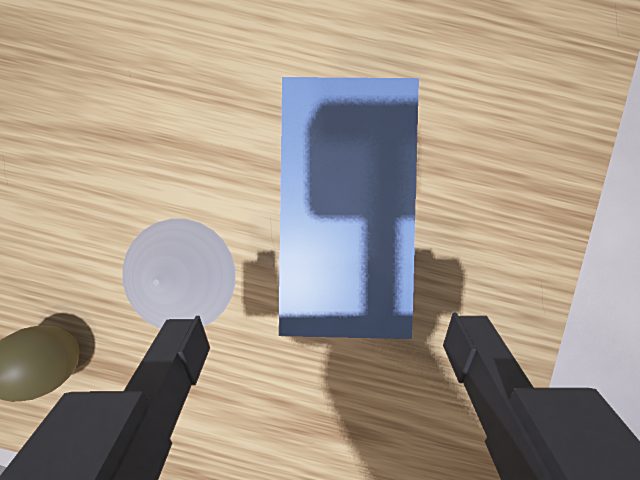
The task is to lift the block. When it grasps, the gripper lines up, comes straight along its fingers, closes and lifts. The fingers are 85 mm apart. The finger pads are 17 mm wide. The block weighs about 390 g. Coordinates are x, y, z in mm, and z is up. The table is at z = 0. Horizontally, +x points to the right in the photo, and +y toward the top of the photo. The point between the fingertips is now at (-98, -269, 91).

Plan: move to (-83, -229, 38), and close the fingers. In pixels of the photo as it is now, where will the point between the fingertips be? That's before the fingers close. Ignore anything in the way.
(353, 222)

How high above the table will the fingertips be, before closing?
38 mm

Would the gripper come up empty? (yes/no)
no
